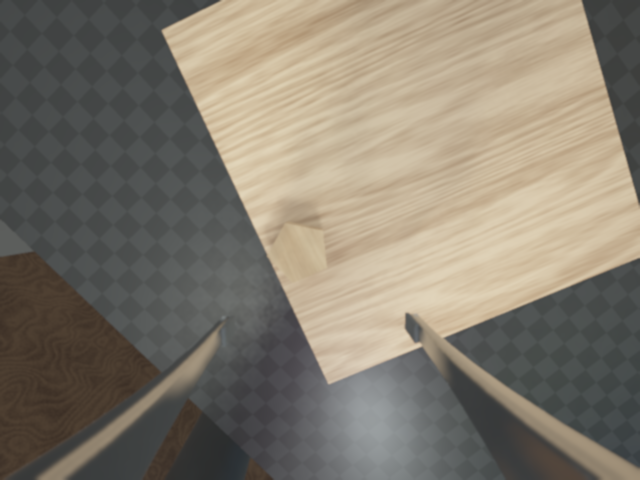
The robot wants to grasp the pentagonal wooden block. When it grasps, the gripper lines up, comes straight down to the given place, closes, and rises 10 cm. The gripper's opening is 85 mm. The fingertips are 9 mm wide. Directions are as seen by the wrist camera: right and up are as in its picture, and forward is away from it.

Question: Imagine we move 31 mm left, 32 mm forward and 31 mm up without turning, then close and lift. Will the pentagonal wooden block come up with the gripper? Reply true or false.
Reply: false

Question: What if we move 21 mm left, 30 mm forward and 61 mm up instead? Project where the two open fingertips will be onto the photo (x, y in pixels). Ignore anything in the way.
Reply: (216, 209) and (354, 207)

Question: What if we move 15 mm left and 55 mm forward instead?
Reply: (238, 298) and (359, 296)

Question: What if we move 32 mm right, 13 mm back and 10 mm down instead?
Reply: (297, 353) and (484, 350)

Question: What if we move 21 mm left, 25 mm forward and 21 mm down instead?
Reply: (213, 345) and (356, 343)
